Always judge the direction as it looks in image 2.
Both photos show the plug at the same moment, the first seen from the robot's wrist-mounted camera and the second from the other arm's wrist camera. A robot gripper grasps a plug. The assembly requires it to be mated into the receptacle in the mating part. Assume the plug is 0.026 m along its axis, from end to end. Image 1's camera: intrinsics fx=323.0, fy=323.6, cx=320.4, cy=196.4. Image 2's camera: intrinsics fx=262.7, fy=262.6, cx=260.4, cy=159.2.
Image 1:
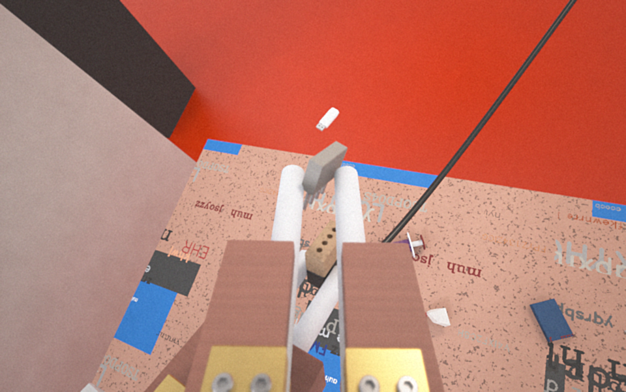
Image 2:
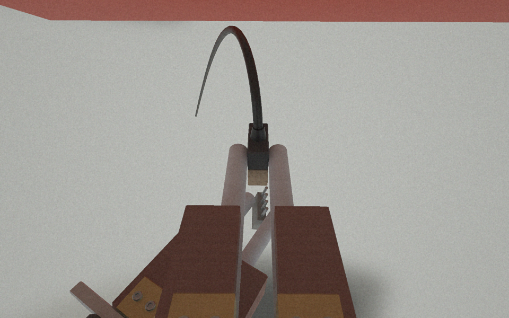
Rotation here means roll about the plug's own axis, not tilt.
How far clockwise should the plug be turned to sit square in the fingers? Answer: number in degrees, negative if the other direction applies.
31

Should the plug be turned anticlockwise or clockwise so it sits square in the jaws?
clockwise

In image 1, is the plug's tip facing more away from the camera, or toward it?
away
